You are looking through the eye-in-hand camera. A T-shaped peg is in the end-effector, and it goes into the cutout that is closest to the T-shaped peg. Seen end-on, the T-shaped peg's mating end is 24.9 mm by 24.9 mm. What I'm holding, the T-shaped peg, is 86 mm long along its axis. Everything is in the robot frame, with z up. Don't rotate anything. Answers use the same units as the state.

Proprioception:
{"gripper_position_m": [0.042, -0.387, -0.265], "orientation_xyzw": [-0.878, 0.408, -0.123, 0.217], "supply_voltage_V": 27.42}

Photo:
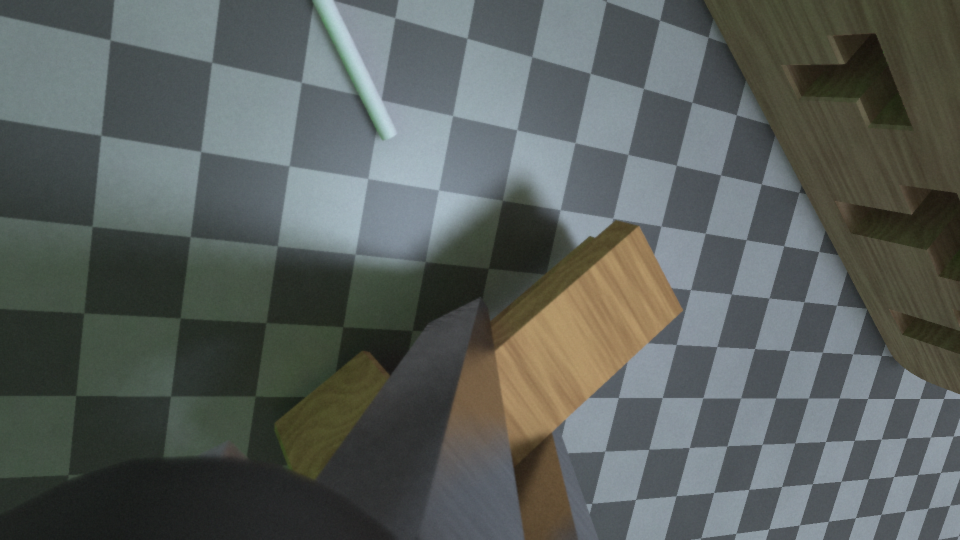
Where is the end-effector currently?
[0.042, -0.387, -0.265]
